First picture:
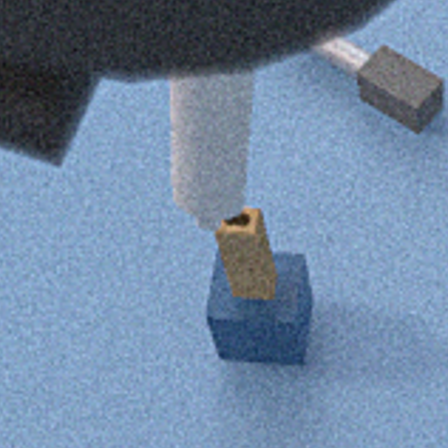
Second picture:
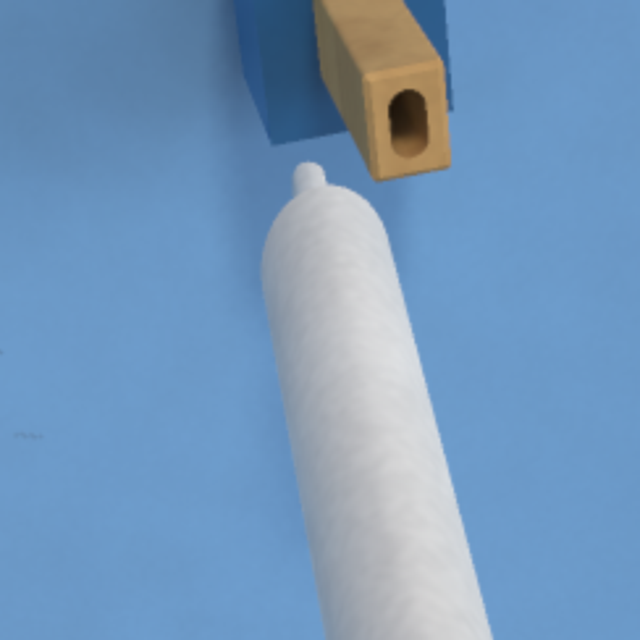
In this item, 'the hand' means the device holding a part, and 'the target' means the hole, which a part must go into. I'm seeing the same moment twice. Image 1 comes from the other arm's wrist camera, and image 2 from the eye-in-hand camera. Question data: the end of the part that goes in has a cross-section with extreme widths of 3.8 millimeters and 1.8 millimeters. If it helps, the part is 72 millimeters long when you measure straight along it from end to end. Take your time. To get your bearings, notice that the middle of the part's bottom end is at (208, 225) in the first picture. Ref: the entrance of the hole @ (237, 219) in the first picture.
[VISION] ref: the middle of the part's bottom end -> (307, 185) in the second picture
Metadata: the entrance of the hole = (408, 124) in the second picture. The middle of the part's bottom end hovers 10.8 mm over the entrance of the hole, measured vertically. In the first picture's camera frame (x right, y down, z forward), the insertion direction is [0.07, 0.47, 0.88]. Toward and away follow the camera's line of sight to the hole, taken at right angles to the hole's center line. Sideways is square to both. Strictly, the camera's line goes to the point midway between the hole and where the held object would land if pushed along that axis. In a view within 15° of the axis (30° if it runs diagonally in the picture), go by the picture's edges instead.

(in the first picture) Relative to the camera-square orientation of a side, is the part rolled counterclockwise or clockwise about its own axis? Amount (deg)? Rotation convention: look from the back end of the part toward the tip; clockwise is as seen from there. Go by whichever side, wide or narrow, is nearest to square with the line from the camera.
Unclear from this view: probably between 29 degrees clockwise and 3 degrees counterclockwise. I'd look again from closer, or from another side.
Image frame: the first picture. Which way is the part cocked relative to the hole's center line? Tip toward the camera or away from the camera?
away
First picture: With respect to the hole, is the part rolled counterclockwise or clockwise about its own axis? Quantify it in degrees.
clockwise, 3 degrees
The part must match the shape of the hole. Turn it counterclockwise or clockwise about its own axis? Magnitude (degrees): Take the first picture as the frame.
counterclockwise, 3 degrees
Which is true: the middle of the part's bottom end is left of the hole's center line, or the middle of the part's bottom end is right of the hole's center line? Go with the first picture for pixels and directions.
left
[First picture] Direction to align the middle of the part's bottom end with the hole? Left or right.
right
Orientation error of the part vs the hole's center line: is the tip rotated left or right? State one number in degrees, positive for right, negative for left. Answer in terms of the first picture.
-8
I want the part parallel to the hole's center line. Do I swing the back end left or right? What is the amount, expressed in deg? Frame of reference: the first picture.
left, 8 degrees
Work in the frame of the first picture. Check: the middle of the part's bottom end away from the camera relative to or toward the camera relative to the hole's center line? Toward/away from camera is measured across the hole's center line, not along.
toward
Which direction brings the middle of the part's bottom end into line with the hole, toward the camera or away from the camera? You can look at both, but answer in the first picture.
away
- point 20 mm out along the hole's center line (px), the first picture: (217, 146)
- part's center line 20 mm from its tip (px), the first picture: (209, 158)
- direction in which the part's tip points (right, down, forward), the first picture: [-0.11, 0.40, 0.91]
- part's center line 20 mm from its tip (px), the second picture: (353, 394)
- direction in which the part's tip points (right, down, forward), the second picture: [-0.02, -0.69, 0.72]
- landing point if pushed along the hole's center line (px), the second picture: (281, 123)
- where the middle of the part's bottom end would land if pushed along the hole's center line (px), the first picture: (219, 262)
